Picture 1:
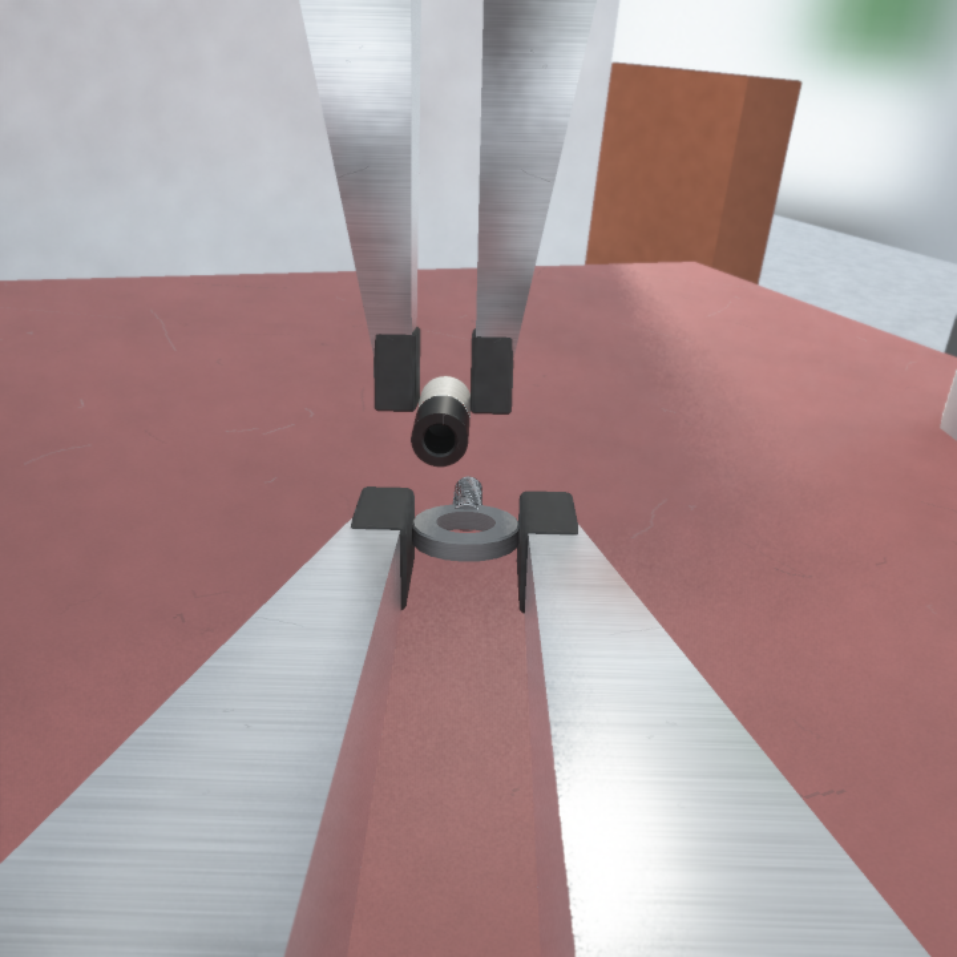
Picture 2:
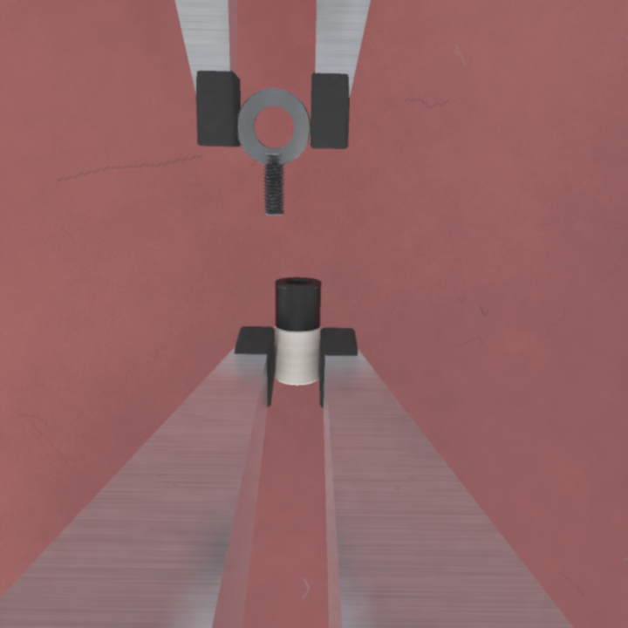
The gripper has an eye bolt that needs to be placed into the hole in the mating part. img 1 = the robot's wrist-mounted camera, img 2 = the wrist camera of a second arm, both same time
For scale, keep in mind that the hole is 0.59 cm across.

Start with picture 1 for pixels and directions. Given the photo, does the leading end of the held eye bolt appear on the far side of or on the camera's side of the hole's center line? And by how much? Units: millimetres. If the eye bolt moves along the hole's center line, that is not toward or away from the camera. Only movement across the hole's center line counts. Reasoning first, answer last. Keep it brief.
Picture 1: tip at (468, 489), hole at (439, 440)
Picture 2: tip at (274, 214), hole at (298, 281)
Let g be the gap along the axis, d the offset away from picture 1's camera, and s the offset to the right in picture 1
s ≈ 6.1 mm
In picture 1 it looks 7.6 mm out along the axis: 0.36 g + 0.93 d - 0.05 s = 7.6
In picture 2 it looks 15.7 mm out along the axis: 0.98 g + 0.19 d + 0.02 s = 15.7
Solving: g = 15.4 mm, d = 2.5 mm
So: 2.5 mm to the far side
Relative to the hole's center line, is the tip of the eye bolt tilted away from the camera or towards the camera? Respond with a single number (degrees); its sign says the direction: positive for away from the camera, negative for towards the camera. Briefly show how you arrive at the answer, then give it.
If it were straight, the eye bolt would be seen about 24° from end-on
It's seen about 19° from end-on
Its back end leans 24 - 19 = 5° towards the camera, so its tip points away from the camera
So: +5
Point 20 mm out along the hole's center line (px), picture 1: (433, 482)
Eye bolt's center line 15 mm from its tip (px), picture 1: (466, 520)
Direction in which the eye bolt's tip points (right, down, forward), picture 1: [0.01, -0.32, 0.95]
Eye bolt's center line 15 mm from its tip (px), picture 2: (274, 147)
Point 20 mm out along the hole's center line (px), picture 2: (299, 195)
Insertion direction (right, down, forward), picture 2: [-0.02, 0.97, 0.25]
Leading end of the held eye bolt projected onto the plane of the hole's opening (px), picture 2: (274, 278)
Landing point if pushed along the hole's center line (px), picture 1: (470, 456)
